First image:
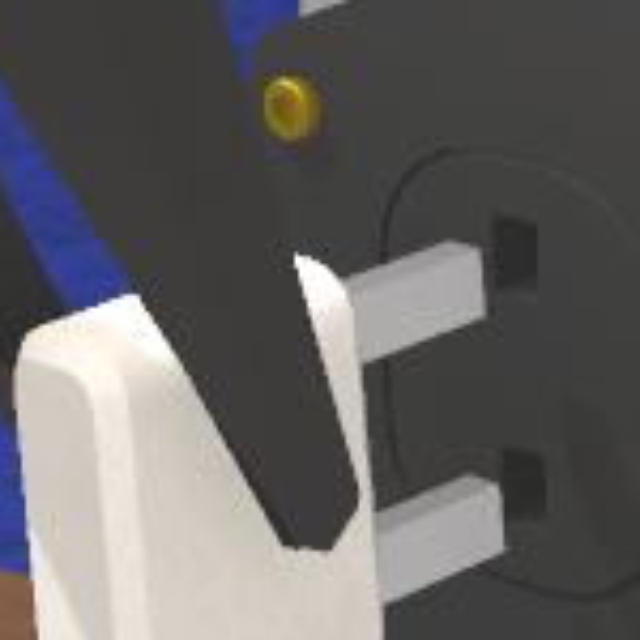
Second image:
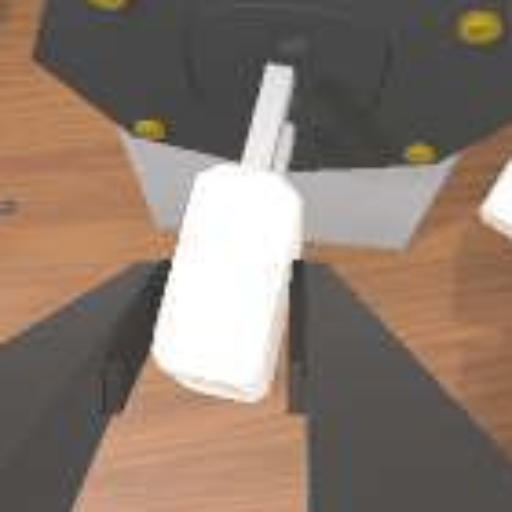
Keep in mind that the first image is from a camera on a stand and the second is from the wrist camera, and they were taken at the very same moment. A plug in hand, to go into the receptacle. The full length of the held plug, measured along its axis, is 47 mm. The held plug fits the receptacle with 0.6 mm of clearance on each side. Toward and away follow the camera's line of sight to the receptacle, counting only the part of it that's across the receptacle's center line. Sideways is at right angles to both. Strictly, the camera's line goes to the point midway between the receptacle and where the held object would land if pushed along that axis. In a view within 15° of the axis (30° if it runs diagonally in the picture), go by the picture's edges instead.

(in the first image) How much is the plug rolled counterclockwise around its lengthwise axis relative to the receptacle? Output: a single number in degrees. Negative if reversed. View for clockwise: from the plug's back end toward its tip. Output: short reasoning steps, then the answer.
Across its tip, its midline runs from (468, 243) to (493, 544)
Matched to the receptacle, that would run from (472, 244) to (489, 542)
So it's rolled about 2° counterclockwise
Final answer: 2

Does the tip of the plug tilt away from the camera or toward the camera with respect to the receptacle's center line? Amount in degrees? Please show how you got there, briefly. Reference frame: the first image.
If it were straight, the plug would be seen about 44° from end-on
It's seen about 52° from end-on
Its back end leans 52 - 44 = 8° away from the camera, so its tip points toward the camera
Final answer: Toward, 8 degrees
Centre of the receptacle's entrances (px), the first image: (519, 374)
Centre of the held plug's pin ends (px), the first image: (481, 394)
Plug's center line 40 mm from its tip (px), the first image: (132, 535)
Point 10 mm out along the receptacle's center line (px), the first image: (449, 407)
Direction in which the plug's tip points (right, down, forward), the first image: [0.74, -0.13, 0.66]
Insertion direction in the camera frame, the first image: [0.64, -0.11, 0.76]
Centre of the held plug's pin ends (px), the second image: (283, 102)
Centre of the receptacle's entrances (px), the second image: (286, 72)
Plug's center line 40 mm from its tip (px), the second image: (223, 341)
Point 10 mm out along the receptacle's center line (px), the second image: (281, 127)
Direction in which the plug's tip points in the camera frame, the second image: [0.22, -0.92, 0.33]
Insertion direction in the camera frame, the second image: [0.08, -0.93, 0.36]
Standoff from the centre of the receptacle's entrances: 5.4 mm
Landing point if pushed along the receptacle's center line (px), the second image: (286, 72)
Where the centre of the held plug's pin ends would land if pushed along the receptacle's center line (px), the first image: (518, 376)
